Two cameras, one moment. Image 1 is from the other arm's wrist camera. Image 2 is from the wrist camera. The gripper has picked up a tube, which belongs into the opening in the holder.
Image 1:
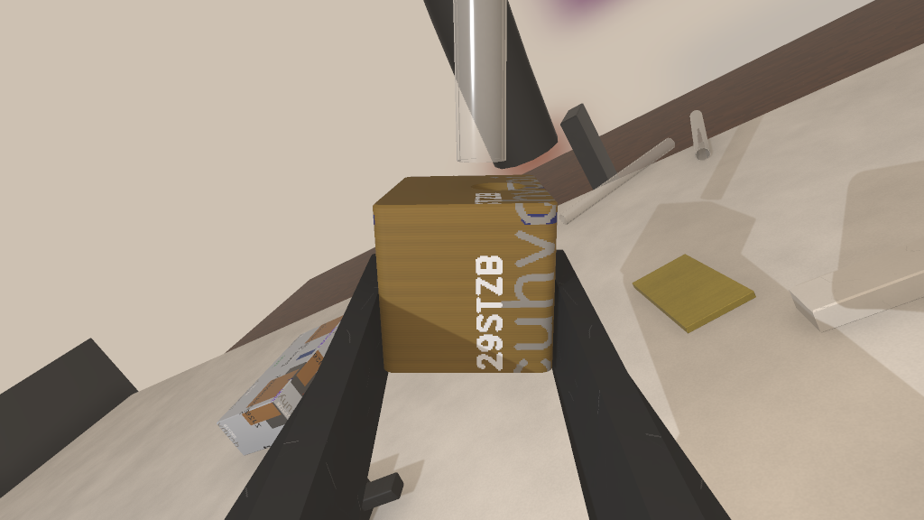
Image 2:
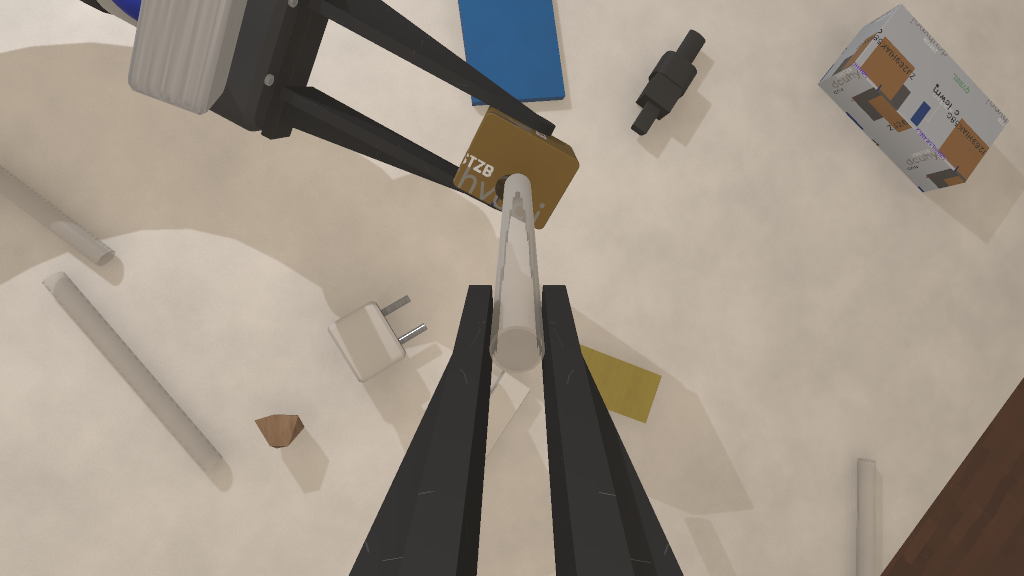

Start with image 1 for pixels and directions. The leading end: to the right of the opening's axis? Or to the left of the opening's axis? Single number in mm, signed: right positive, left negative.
-3.6
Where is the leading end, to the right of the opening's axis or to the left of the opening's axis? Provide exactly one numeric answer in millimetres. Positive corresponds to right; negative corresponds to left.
-3.6
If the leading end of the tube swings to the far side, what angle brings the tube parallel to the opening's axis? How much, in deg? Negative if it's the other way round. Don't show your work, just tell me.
0
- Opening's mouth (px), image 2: x=509, y=188
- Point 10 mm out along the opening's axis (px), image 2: x=509, y=195
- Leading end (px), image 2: x=517, y=186
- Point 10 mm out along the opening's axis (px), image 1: x=498, y=139
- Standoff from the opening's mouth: 5.5 mm
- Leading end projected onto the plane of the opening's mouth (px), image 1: x=481, y=185
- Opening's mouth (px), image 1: x=498, y=186
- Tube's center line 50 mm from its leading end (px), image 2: x=517, y=224
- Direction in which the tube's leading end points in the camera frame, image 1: [0.02, 0.96, 0.28]
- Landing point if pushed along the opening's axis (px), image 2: x=517, y=183
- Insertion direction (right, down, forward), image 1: [0.02, 0.96, 0.28]
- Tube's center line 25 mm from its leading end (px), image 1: x=480, y=37
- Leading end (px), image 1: x=481, y=160
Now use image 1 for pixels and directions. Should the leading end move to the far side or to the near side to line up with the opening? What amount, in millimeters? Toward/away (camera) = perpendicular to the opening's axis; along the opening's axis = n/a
Near side, 1.9 mm
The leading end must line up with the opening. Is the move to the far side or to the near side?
Near side
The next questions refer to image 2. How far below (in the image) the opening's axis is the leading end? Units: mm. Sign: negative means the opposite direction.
-2.3
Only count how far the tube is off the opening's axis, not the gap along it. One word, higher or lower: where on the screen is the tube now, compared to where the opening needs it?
higher
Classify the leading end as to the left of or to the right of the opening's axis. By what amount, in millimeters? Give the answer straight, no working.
Right, 3.4 mm
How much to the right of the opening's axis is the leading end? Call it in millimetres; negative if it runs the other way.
3.4
